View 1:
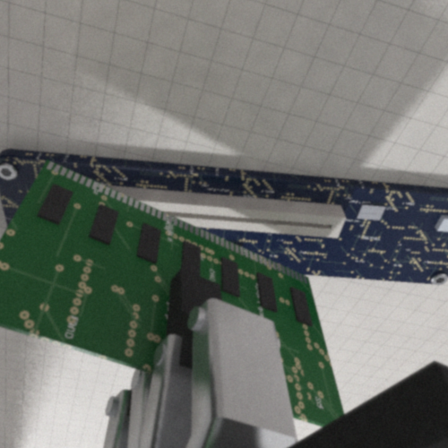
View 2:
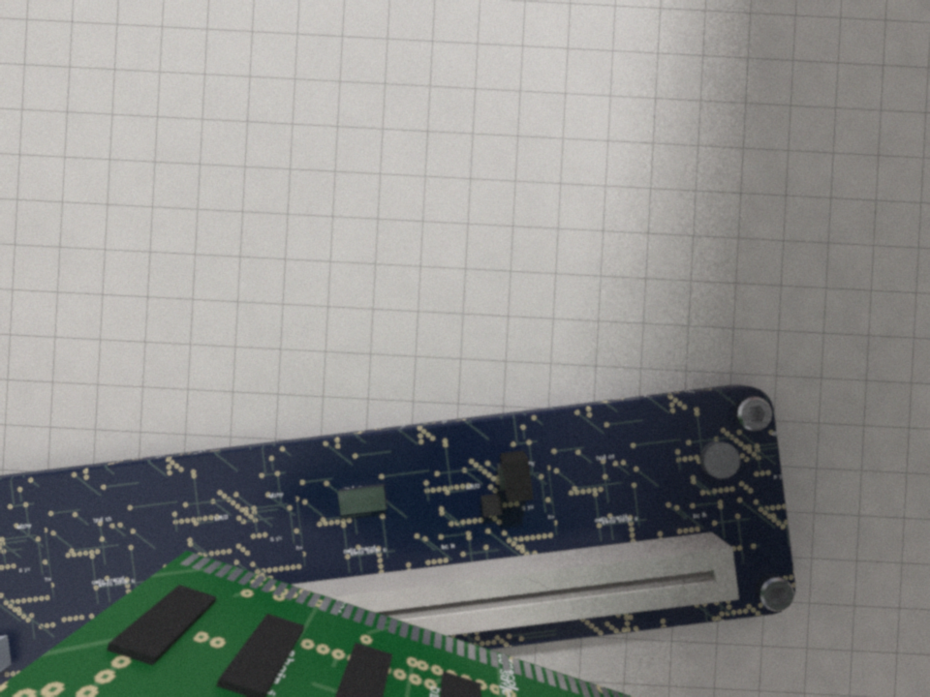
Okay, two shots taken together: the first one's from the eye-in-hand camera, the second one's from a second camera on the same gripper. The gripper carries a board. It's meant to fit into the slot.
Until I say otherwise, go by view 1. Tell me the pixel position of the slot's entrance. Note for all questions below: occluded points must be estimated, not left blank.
(192, 215)
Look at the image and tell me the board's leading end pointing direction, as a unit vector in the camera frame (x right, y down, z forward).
[0.00, -0.58, 0.81]
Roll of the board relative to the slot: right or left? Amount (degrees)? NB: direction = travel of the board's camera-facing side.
25.2° right
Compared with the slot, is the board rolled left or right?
Right
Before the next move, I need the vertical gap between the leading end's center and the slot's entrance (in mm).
7.3
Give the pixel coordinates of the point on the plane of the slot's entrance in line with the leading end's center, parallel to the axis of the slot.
(191, 211)
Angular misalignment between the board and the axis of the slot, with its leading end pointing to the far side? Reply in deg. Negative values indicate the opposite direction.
0.0
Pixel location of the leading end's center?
(191, 226)
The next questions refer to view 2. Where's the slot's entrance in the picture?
(454, 608)
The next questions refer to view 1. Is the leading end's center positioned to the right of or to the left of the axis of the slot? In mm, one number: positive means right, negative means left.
-0.5
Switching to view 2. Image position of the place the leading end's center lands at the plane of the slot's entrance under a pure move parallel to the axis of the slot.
(458, 617)
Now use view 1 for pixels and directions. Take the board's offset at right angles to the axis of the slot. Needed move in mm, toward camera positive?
-1.9 mm
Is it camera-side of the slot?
Yes.
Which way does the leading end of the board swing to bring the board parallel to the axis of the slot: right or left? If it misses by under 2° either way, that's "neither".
neither
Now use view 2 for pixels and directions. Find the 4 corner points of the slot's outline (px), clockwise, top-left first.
(205, 634), (702, 572), (703, 582), (207, 644)
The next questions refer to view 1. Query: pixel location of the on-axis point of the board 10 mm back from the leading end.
(190, 247)
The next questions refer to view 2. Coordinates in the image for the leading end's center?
(458, 643)
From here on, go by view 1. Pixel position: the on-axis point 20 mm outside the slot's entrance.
(191, 257)
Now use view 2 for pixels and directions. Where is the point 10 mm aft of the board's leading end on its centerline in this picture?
(457, 687)
